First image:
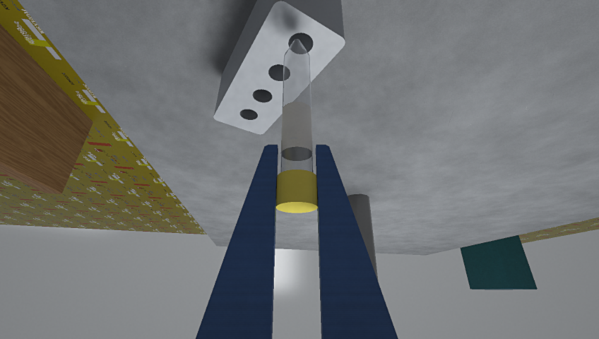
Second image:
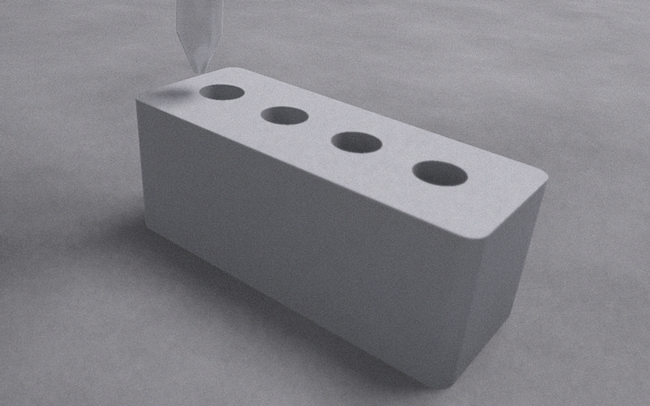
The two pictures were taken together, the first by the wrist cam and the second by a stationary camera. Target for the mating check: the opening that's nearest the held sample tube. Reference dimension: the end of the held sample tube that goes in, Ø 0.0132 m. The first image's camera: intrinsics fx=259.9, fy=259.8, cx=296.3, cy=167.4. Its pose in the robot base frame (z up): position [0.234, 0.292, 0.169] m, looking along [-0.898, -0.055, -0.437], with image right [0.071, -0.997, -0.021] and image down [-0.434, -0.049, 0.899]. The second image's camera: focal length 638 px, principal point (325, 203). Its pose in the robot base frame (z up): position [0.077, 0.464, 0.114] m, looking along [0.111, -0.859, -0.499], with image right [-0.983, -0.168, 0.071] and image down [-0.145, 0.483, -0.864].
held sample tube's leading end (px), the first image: (296, 41)
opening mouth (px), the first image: (300, 43)
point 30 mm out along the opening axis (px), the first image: (299, 85)
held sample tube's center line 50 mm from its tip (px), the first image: (296, 122)
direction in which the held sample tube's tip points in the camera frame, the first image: [0.00, -0.91, 0.41]
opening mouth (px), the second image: (222, 92)
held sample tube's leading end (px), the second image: (198, 72)
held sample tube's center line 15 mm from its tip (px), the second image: (199, 21)
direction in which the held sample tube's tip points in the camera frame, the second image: [-0.11, 0.87, 0.48]
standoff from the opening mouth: 6.3 mm
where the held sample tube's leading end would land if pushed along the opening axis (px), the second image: (199, 92)
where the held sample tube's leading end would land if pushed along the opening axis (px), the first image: (297, 33)
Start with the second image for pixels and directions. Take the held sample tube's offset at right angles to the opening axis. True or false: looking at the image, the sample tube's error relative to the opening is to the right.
False
